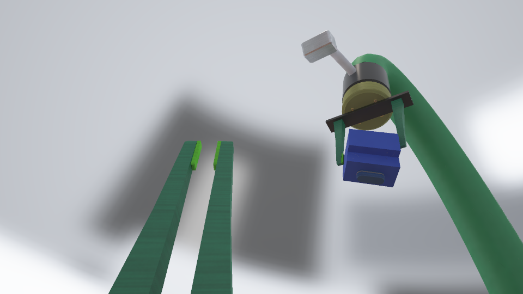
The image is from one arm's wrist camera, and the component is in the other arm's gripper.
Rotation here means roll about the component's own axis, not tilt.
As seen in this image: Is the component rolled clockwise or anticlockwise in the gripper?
clockwise
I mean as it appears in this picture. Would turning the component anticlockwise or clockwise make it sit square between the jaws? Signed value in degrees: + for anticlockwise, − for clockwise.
+31
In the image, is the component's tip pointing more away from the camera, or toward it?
toward
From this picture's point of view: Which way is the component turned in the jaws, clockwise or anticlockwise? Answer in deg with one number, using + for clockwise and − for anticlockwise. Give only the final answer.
+31
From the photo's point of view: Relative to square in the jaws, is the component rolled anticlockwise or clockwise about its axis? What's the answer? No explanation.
clockwise
